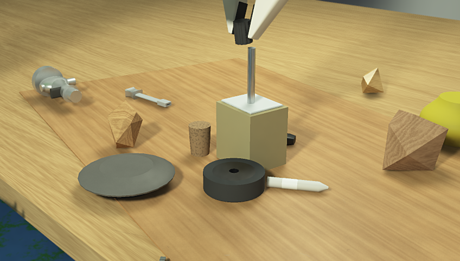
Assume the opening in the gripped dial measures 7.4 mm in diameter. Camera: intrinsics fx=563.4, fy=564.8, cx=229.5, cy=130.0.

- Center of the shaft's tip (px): (251, 47)
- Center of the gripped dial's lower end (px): (244, 42)
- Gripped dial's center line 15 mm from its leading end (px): (242, 25)
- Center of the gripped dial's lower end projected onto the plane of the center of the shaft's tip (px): (244, 45)

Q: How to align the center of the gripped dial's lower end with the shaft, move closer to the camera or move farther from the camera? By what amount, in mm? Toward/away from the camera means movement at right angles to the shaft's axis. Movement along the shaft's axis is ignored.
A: Can't tell exactly from this view: somewhere between 19.0 mm closer and 3.0 mm closer. I'd look again from closer, or from another side.
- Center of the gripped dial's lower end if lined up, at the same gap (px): (251, 44)

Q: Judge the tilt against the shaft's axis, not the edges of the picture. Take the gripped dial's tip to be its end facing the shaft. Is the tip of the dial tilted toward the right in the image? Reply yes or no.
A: yes

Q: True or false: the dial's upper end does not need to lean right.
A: false
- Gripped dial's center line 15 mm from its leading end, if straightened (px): (244, 25)
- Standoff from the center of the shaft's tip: 2.9 mm
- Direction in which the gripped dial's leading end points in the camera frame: [0.11, 0.91, 0.40]
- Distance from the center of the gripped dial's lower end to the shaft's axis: 10.1 mm
